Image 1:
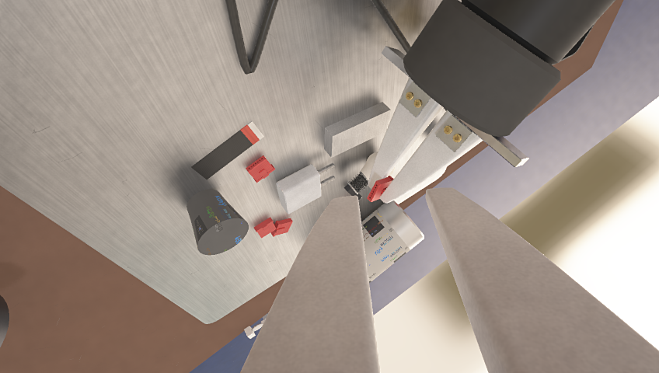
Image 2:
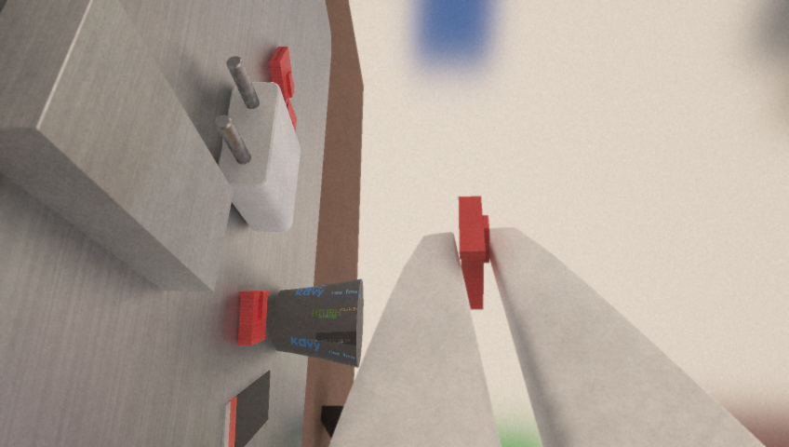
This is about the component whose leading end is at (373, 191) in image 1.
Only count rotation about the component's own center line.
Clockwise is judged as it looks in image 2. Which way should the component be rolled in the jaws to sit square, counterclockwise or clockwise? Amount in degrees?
counterclockwise, 6°
